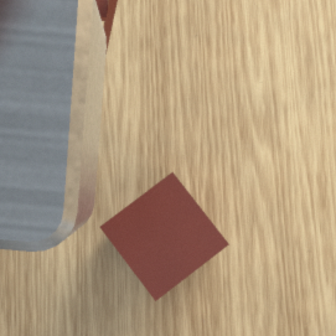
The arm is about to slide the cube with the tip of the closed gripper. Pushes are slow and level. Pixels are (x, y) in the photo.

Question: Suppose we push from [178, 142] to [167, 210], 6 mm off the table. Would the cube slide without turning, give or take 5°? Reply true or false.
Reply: true
